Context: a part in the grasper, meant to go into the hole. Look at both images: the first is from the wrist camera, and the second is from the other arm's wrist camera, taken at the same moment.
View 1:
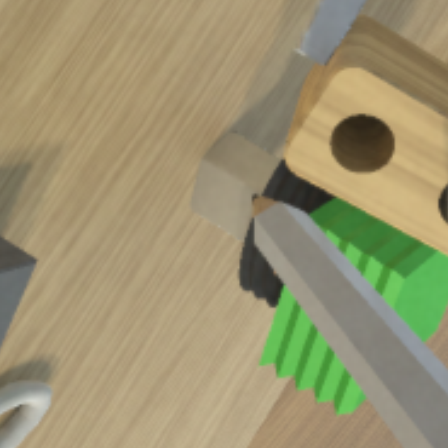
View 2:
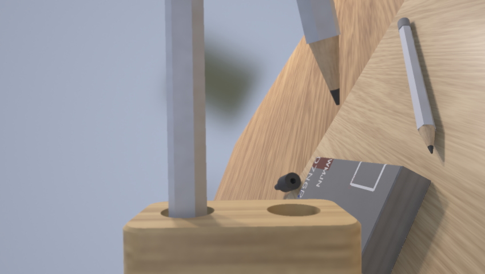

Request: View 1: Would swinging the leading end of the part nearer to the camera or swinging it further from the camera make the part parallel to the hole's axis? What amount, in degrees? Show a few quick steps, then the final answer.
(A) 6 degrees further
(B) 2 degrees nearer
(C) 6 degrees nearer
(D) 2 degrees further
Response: Leading end at (254, 196)
50 mm back along its center line: (345, 307)
If it were straight, that would be at (208, 333)
The difference has a component of 34.4 px nearer to the camera
At about 7.17 px/mm, that's 34.4 / 7.17 = 4.8 mm
Its tail end leans asin(4.8 / 50) = 6° that way, so its leading end points further from the camera
So: C
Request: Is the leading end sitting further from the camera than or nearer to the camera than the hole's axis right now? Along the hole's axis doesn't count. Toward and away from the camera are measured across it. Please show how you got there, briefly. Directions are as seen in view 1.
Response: View 1: leading end at (254, 196), hole at (362, 144)
View 2: leading end at (337, 104), hole at (293, 209)
Let g be the gap along the axis, d the offset away from view 1's camera, and s the offset to the right in view 1
s ≈ -16.0 mm
In view 1 it looks 10.1 mm out along the axis: 0.29 g + 0.95 d + 0.12 s = 10.1
In view 2 it looks 26.3 mm out along the axis: 0.97 g + 0.2 d - 0.11 s = 26.3
Solving: g = 24.2 mm, d = 5.3 mm
So: Further
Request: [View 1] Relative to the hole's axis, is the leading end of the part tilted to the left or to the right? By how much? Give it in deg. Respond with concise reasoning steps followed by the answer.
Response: Leading end at (254, 196)
50 mm back along its center line: (345, 307)
If it were straight, that would be at (208, 333)
The difference has a component of 129.0 px to the right
At about 8.42 px/mm, that's 129.0 / 8.42 = 15.3 mm
Its tail end leans asin(15.3 / 50) = 18° that way, so its leading end points to the left
So: Left, 18 degrees
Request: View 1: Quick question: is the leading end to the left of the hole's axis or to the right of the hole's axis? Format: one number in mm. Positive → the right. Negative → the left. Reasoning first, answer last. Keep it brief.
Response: Leading end at (254, 196), hole at (362, 144)
Gap along the axis ≈ 24.1 mm
Pushed straight in, it lands at (269, 153)
Its miss has a component of 89.7 px to the left
Scale that way ≈ 5.6 px/mm
Offset = 89.7 / 5.6 = 16.0 mm
So: -16.0
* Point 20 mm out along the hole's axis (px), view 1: (360, 177)
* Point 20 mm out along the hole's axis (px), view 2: (292, 120)
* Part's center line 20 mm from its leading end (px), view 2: (320, 25)
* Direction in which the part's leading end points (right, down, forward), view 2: [0.27, 0.94, 0.21]
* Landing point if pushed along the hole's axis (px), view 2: (339, 199)
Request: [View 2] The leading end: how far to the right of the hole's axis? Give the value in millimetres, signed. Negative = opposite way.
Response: 10.6
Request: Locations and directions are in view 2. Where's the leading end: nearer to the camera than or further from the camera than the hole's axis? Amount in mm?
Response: Further, 13.1 mm
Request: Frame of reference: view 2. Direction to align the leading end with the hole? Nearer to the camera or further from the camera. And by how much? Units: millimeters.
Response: Nearer, 13.1 mm
